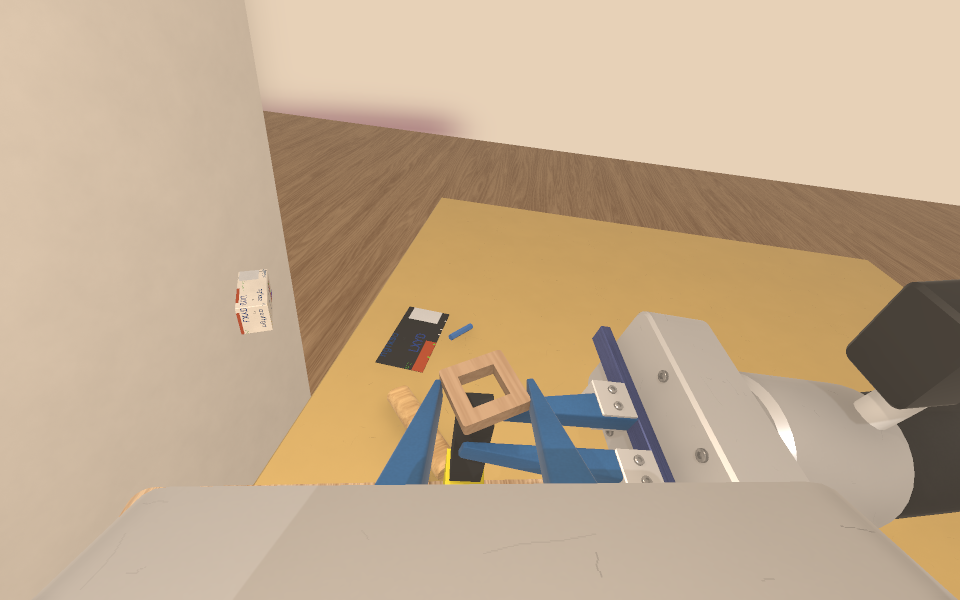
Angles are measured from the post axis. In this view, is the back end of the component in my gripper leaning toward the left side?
Yes
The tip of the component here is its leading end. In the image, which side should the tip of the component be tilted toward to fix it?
Left
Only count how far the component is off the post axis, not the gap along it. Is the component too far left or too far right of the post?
right
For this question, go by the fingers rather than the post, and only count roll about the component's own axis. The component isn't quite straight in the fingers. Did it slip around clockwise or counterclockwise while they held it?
It slipped around counterclockwise, 23.6 degrees.
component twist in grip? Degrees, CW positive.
-23.6°
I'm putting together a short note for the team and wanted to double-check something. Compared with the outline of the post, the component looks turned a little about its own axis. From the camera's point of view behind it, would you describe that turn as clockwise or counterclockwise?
Counterclockwise
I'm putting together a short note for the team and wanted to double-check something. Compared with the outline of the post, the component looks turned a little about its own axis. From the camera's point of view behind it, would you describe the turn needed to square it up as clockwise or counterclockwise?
Clockwise
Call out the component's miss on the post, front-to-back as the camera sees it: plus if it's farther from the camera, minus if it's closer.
+1.6 mm
